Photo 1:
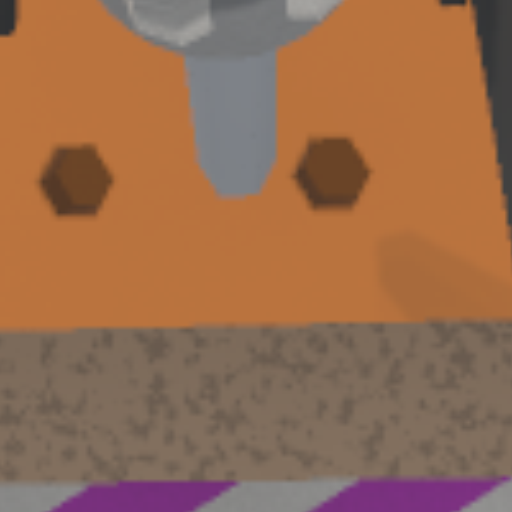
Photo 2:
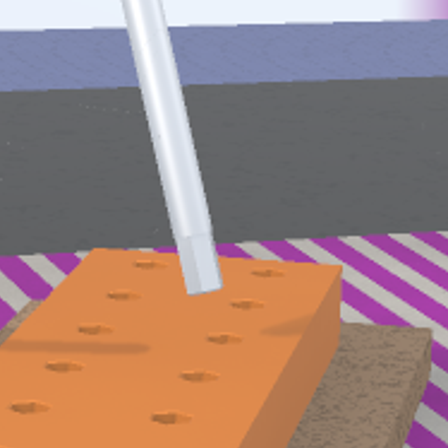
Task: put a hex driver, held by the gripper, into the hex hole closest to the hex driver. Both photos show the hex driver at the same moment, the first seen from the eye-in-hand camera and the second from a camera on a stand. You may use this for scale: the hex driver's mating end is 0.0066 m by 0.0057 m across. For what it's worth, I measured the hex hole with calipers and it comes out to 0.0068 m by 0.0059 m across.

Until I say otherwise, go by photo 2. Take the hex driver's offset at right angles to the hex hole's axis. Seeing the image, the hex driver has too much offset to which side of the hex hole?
The left

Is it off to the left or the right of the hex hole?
left

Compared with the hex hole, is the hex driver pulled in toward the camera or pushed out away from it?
Pulled in

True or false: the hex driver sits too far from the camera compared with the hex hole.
False

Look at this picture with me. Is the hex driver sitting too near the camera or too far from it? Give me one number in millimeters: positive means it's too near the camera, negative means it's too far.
+6.5 mm

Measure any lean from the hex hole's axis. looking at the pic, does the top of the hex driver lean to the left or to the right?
left

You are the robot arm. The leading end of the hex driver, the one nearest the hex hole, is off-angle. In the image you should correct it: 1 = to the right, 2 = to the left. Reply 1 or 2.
2

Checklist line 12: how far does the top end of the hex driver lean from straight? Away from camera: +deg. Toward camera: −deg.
11°

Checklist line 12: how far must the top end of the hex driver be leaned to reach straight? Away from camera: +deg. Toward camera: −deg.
-11°

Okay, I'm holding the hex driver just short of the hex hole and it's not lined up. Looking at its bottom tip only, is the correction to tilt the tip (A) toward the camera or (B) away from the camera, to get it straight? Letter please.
B
